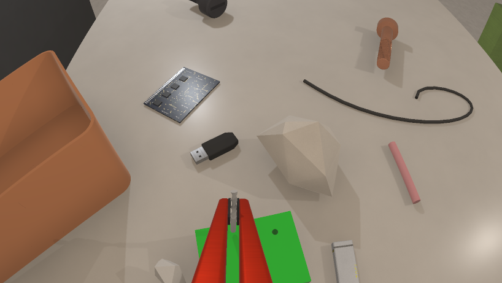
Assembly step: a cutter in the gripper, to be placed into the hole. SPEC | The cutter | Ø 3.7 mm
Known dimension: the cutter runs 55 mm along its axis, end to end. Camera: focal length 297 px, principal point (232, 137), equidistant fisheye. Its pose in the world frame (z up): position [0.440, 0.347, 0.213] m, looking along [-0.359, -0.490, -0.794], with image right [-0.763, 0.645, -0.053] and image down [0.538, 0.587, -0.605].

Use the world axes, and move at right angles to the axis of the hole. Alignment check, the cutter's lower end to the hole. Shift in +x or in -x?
-x

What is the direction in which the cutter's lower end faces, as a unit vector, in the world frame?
[0.06, -0.02, -1.00]

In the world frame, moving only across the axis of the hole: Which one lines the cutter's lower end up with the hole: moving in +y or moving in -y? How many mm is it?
+y, 18.8 mm

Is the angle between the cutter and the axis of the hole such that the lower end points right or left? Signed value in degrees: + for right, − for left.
-3

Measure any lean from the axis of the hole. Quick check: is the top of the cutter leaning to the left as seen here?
No.

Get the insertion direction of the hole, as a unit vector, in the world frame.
[0.00, 0.00, -1.00]

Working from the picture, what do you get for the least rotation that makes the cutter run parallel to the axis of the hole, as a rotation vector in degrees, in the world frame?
[1, 3, 0]
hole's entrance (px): (275, 231)
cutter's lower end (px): (233, 230)
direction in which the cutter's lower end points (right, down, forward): [0.00, 0.62, 0.78]
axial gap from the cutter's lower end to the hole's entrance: 2.5 mm
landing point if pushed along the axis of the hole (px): (233, 231)
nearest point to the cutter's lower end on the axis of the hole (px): (275, 230)
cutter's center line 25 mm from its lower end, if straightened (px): (230, 216)
